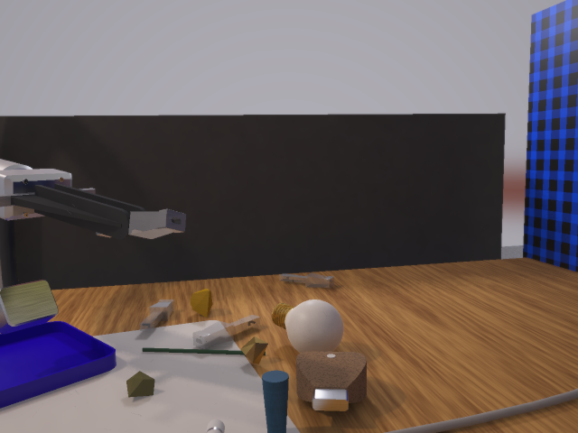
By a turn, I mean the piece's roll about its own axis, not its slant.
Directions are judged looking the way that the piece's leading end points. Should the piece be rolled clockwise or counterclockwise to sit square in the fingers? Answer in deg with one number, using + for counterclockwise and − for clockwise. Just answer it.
-18
